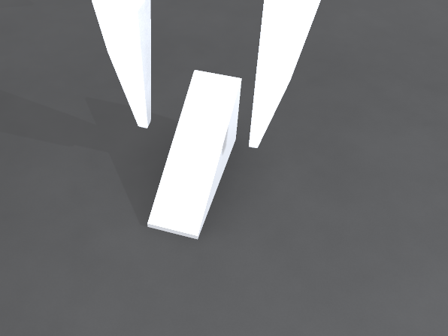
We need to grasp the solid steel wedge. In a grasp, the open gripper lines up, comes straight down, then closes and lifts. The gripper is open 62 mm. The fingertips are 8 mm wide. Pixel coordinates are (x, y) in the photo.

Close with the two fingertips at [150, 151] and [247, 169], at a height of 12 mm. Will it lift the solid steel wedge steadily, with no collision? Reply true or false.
true
